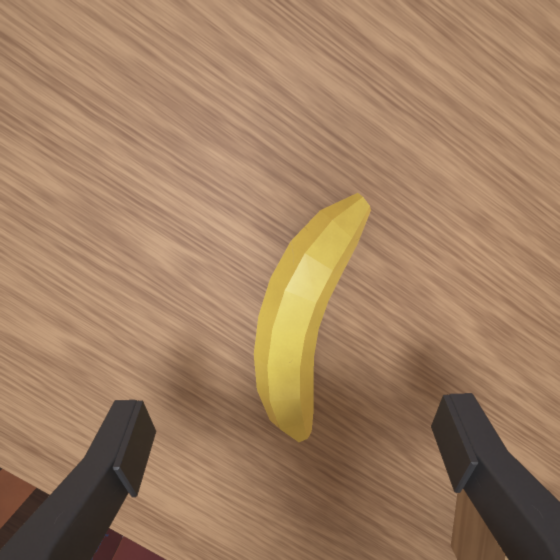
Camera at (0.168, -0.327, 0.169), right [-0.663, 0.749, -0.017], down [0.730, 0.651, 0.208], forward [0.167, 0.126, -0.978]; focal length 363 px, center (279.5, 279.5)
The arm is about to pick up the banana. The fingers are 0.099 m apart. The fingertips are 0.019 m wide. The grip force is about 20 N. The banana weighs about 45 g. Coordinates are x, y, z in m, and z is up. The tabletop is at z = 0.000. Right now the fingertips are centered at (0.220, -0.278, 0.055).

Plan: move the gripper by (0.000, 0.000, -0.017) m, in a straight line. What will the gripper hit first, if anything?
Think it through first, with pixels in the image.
Path of the gripper's tip: (292, 413) to (291, 388)
Height above the table: 0.055 m to 0.038 m
Nothing is in the way.
Answer: Nothing

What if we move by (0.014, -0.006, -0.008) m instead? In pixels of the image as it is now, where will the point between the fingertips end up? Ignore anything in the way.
(253, 415)

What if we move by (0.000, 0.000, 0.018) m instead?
(292, 447)

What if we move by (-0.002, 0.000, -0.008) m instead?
(295, 396)

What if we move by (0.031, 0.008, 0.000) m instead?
(250, 482)
